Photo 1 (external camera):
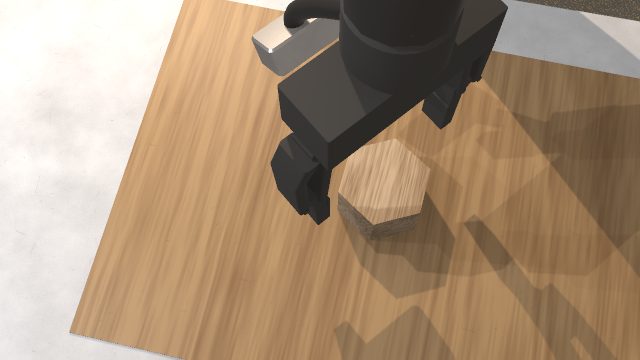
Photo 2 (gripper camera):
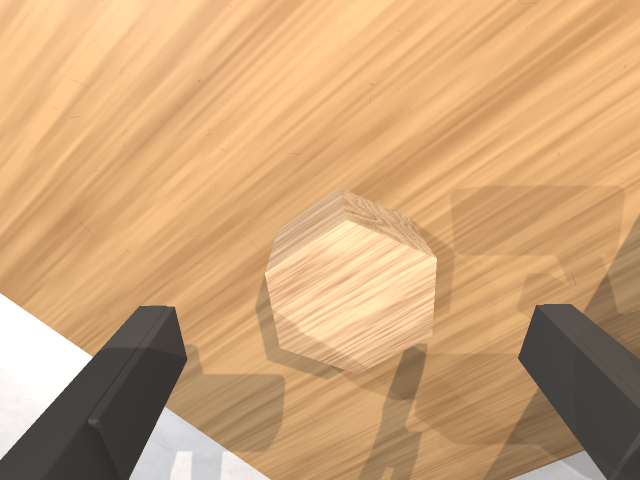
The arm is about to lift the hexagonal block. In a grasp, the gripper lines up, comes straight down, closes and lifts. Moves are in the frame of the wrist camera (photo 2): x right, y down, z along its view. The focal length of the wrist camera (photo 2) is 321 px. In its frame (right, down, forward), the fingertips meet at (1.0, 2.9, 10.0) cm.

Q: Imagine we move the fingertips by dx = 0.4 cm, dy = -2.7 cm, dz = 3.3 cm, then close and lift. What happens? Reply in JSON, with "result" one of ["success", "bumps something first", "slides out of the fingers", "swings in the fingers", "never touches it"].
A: {"result": "success"}

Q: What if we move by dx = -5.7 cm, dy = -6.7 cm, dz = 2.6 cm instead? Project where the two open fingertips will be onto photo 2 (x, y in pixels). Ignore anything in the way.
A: (64, 143) and (338, 141)

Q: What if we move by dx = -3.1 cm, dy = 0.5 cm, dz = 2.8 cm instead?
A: (134, 325) and (402, 324)

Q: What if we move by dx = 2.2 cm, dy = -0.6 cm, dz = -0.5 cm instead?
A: (247, 316) and (607, 314)

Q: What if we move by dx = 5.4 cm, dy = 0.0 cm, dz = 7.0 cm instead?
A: (339, 295) and (541, 294)
